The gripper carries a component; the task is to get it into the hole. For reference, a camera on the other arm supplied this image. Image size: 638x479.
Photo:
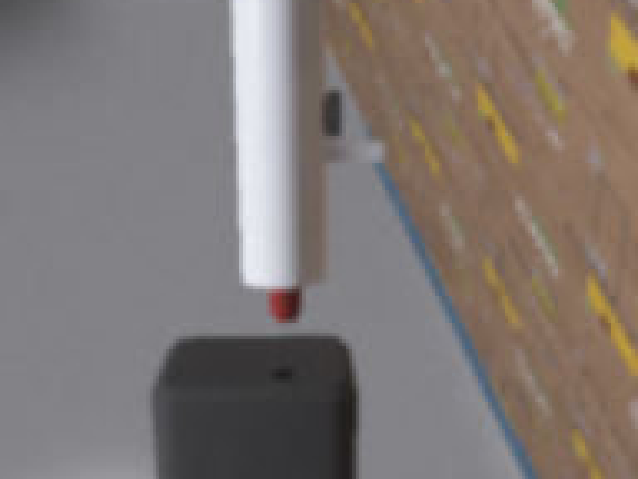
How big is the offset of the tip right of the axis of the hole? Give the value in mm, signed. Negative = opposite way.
0.0

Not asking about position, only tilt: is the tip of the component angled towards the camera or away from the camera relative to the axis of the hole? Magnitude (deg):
Towards, 1°

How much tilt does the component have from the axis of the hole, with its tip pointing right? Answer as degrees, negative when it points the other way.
0

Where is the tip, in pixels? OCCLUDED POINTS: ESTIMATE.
(286, 320)

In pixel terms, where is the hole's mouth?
(287, 374)

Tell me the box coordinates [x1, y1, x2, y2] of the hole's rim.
[270, 369, 304, 379]

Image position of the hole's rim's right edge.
(304, 374)

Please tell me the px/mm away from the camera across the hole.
2.6

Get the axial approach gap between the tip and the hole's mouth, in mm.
6.2 mm

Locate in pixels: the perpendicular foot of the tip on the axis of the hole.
(286, 321)
